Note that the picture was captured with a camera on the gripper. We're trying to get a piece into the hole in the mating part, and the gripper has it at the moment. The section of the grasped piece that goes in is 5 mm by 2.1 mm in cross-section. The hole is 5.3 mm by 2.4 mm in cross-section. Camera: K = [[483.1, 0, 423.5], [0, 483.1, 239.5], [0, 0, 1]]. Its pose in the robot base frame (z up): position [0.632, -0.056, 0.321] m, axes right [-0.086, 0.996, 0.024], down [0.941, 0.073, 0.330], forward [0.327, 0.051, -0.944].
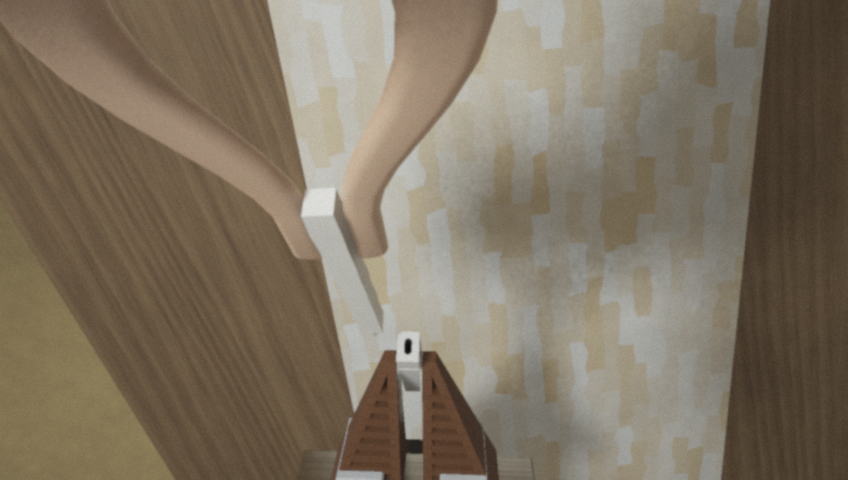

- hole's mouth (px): (408, 346)
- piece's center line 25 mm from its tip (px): (361, 298)
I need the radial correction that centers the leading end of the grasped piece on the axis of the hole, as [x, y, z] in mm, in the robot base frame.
[1.7, 10.2, 3.9]
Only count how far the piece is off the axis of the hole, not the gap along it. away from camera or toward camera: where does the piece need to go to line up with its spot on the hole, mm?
toward camera, 7 mm
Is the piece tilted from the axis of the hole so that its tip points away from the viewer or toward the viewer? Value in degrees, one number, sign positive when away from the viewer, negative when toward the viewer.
-1
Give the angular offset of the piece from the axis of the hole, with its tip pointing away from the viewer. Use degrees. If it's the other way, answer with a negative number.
-1
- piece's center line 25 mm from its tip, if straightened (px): (364, 298)
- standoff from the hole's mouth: 3 mm
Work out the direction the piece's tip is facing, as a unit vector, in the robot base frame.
[0.76, 0.16, -0.63]
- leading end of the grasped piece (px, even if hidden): (376, 330)
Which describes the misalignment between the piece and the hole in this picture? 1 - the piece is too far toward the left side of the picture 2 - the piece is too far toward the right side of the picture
1
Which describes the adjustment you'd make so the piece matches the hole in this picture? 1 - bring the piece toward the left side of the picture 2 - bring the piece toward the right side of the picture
2
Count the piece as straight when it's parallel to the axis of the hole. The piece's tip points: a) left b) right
b
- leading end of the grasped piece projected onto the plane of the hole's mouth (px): (377, 333)
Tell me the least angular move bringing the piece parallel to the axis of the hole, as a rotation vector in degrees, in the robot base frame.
[-1, 0, -2]
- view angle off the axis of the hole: 19°
